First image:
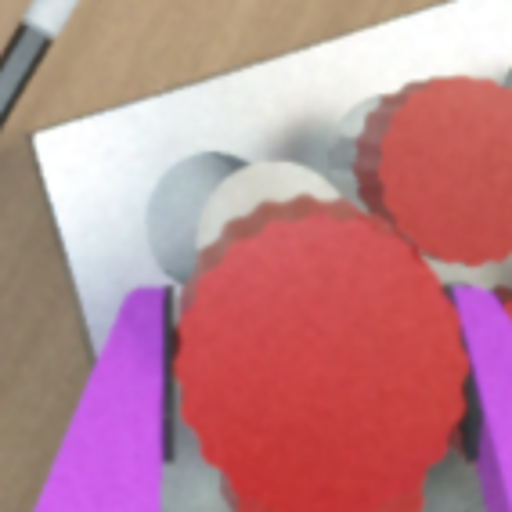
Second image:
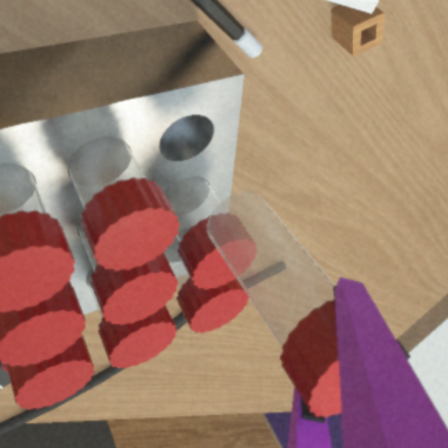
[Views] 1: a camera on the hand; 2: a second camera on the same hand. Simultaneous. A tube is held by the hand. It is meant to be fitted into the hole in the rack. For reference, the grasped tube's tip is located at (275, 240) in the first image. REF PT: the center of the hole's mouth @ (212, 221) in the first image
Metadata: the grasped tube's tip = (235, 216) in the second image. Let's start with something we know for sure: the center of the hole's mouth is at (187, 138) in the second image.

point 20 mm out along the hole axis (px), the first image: (237, 232)
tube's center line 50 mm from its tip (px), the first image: (308, 332)
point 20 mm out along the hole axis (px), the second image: (212, 176)
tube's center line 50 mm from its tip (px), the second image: (325, 337)
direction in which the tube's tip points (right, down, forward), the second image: [-0.50, -0.48, 0.72]
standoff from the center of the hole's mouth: 0.0374 m
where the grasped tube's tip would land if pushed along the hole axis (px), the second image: (186, 142)
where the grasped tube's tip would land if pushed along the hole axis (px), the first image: (223, 219)
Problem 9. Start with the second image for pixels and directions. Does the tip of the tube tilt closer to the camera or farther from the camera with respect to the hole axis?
farther
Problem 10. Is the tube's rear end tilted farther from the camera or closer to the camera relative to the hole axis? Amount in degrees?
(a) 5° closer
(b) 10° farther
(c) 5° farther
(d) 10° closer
d
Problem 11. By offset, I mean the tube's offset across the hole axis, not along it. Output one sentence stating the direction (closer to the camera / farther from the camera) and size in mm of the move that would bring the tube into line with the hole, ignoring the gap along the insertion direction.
Move it 1.4 mm closer to the camera.
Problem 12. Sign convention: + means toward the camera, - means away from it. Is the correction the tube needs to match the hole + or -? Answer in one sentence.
The correction is +.
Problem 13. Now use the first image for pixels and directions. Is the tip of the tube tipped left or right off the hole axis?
right
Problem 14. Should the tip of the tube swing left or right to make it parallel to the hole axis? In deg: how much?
left, 9°
